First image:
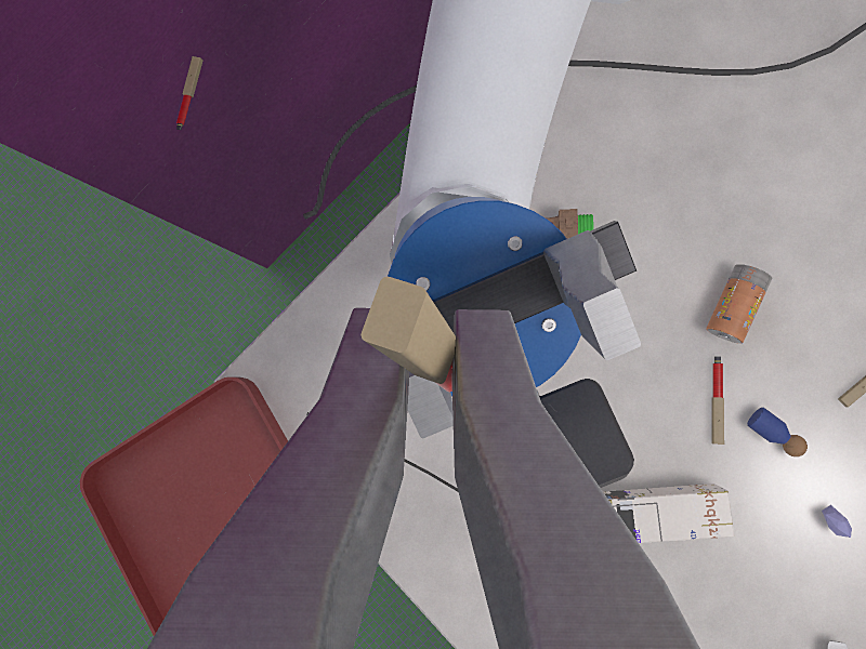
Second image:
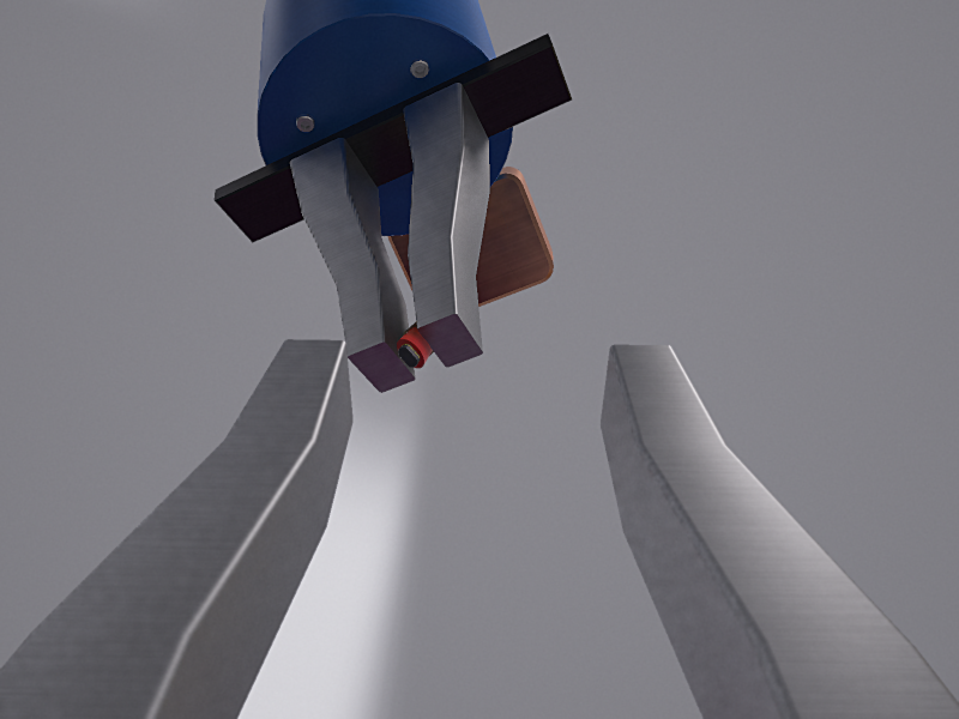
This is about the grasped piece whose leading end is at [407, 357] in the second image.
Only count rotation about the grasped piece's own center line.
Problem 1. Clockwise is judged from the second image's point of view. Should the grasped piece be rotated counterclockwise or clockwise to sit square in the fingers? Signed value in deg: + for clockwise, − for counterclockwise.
18

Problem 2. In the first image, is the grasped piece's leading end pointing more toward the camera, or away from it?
away

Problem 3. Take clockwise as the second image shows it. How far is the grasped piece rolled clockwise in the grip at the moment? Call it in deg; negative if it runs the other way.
-18

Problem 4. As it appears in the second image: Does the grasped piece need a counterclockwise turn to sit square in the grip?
no
